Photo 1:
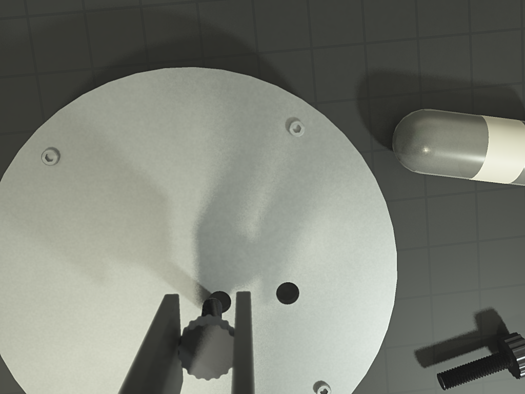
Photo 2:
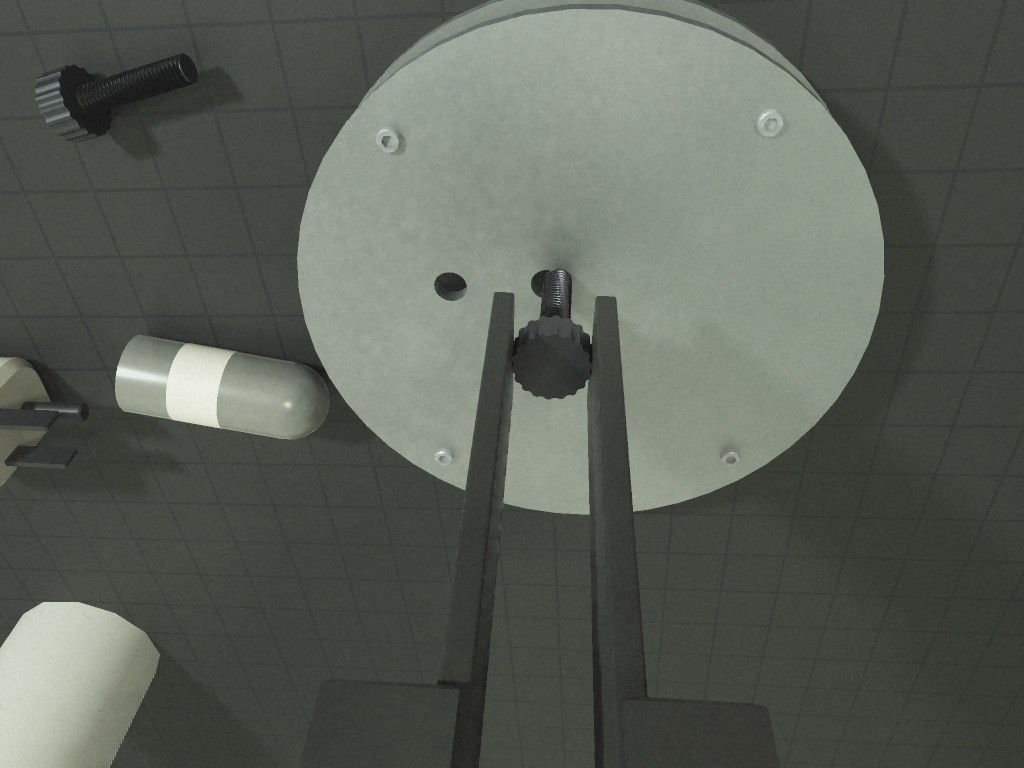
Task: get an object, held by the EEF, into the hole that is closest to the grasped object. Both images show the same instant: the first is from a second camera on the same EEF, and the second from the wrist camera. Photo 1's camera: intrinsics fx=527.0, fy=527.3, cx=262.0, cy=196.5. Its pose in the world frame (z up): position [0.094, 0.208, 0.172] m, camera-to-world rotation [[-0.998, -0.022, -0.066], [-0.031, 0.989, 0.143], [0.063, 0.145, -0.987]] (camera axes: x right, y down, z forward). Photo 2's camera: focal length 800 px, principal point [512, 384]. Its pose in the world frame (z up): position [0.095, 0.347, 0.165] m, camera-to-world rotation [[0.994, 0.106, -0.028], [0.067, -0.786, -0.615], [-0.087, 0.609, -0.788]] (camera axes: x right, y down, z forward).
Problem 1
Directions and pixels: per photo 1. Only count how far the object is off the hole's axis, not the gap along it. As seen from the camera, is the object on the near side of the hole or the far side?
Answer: far
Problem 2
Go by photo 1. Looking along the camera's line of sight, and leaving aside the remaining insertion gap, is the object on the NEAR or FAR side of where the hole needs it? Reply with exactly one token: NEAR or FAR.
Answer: FAR
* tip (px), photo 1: [212, 306]
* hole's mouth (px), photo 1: [219, 302]
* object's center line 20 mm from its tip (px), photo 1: [209, 334]
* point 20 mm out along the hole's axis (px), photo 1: [218, 328]
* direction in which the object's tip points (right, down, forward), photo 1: [-0.06, -0.15, 0.99]
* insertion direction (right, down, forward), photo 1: [-0.06, -0.14, 0.99]
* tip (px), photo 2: [558, 280]
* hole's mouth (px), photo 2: [547, 284]
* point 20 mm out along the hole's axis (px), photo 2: [541, 338]
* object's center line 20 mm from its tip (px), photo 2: [554, 334]
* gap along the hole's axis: 0.2 mm
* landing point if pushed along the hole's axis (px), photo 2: [558, 279]
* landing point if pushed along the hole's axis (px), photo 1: [212, 306]
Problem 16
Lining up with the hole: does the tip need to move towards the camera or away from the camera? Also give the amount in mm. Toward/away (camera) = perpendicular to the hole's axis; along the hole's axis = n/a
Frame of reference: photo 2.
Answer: 1.3 mm away
